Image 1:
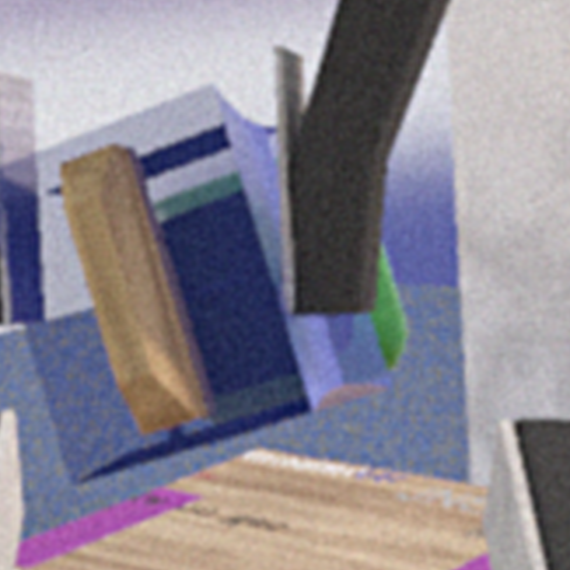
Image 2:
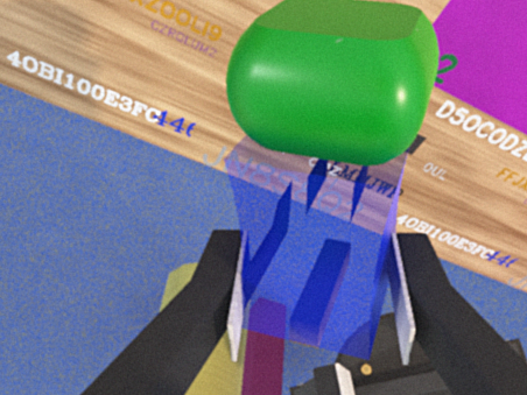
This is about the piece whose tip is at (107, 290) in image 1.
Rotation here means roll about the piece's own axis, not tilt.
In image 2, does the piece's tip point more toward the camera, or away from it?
away
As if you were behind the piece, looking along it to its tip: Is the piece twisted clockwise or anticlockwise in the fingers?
clockwise
